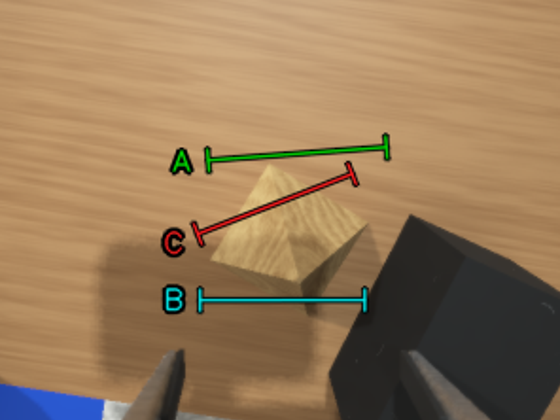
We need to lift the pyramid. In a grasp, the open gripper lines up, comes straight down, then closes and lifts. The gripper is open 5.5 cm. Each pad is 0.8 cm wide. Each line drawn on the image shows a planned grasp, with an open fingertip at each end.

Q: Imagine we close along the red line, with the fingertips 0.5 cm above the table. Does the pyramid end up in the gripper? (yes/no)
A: no
